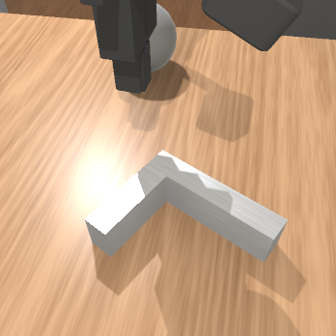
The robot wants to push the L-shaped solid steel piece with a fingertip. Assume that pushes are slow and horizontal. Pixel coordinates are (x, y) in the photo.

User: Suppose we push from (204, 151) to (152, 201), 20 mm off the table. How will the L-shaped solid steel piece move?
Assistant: It slides, and turns counterclockwise by about 35° (seen from above).
